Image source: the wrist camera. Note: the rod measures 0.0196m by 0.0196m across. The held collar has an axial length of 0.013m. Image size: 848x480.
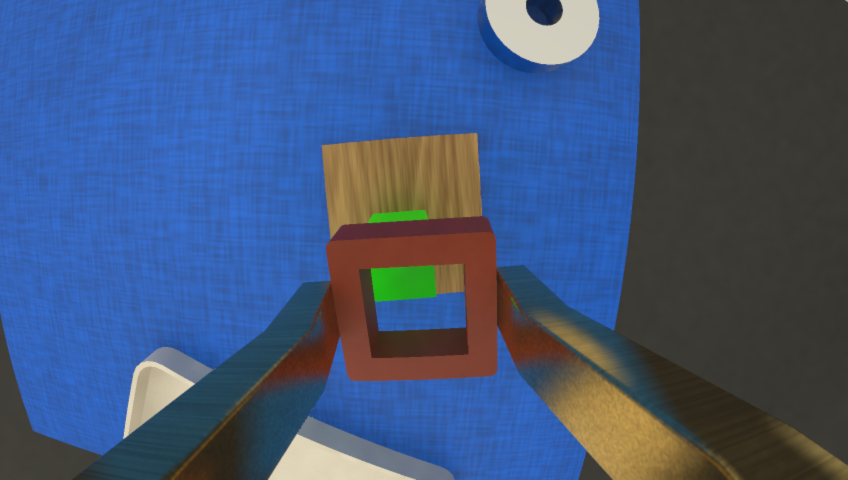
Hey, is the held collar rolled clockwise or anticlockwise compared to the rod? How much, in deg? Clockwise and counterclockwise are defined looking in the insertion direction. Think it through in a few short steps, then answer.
Across its leading end, its midline runs from [347, 293] to [491, 285]
Matched to the rod, that would run from [347, 293] to [491, 285]
So it's rolled about 0°
Answer: 0°
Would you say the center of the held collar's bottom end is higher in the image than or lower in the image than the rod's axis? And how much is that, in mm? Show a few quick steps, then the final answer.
Leading end at [418, 289], rod at [399, 266]
Gap along the axis ≈ 13.9 mm
Pushed straight on, it lands at [417, 275]
Its miss has a component of 8.9 px toward the bottom of the picture
Scale that way ≈ 3.46 px/mm
Offset = 8.9 / 3.46 = 2.6 mm
Answer: Lower, 2.6 mm
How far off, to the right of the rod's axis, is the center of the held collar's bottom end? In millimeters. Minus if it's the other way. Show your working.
Leading end at [418, 289], rod at [399, 266]
Gap along the axis ≈ 13.9 mm
Pushed straight on, it lands at [417, 275]
Its miss has a component of 18.2 px to the right
Scale that way ≈ 3.58 px/mm
Offset = 18.2 / 3.58 = 5.1 mm
Answer: 5.1
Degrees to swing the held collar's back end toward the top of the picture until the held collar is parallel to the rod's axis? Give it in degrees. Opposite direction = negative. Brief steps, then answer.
Leading end at [418, 289]
10 mm back along its center line: [416, 307]
If it were straight, that would be at [419, 302]
The difference has a component of 5.1 px toward the bottom of the picture
At about 4.12 px/mm, that's 5.1 / 4.12 = 1.2 mm
Its back end leans asin(1.2 / 10) = 7° that way, so its leading end points toward the top of the picture
Answer: 7
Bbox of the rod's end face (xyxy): [360, 229, 436, 302]
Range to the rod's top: 12.3 cm
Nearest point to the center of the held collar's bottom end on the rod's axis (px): [398, 280]
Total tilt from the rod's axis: 8°
